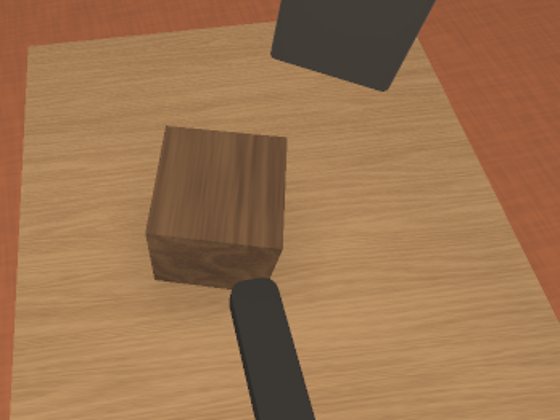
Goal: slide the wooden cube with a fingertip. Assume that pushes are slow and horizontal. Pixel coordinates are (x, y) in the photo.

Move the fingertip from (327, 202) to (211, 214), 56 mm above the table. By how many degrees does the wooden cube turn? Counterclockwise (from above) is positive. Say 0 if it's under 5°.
-28
